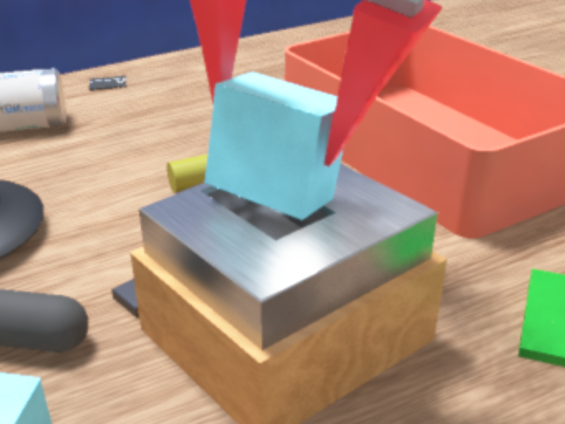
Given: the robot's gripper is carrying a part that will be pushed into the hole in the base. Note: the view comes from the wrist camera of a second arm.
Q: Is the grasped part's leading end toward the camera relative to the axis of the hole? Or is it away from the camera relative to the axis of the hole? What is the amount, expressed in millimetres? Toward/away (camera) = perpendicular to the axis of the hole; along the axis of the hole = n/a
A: away, 1.1 mm
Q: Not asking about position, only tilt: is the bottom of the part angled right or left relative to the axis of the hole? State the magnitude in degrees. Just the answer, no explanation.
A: left, 9°
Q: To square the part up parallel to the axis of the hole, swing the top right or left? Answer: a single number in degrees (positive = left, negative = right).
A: 9
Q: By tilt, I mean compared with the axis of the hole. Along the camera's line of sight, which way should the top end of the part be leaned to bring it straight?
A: Toward the camera
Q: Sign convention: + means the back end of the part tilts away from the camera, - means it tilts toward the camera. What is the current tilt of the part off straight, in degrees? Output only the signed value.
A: +6
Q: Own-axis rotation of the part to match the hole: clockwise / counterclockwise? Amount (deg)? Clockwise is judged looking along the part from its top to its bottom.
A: clockwise, 20°
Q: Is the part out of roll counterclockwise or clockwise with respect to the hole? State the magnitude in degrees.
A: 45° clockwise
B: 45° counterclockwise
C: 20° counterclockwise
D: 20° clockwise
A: C
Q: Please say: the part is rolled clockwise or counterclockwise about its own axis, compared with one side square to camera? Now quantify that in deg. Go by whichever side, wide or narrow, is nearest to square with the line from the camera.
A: clockwise, 27°
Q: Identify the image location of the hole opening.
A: (266, 201)
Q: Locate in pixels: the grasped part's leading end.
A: (268, 191)
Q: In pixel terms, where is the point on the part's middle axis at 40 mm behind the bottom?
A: (282, 104)
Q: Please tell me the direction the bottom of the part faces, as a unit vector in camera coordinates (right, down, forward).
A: [-0.11, 0.86, 0.50]
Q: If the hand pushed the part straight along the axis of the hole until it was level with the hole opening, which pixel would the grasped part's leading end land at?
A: (268, 199)
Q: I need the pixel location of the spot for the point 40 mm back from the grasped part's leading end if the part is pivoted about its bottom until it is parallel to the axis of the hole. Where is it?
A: (267, 106)
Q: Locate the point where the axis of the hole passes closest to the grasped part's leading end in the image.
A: (265, 192)
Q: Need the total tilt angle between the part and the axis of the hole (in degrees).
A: 11°
